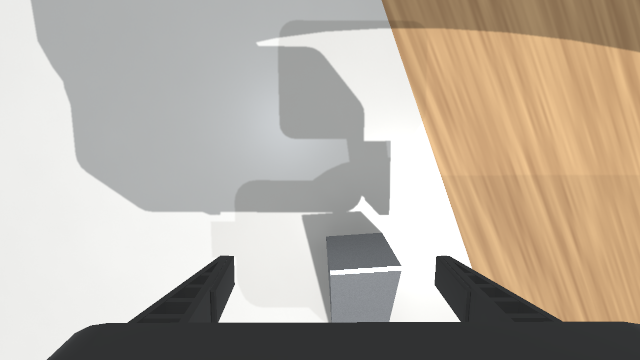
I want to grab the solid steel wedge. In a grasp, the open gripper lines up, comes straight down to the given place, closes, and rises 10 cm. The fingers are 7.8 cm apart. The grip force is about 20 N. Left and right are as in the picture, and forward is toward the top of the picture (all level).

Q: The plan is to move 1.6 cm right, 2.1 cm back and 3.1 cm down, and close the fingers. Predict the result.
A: It's held firmly, and lifts cleanly.

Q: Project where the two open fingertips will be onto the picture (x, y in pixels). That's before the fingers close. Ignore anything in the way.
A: (282, 284) and (445, 284)

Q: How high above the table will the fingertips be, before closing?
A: 2.1 cm
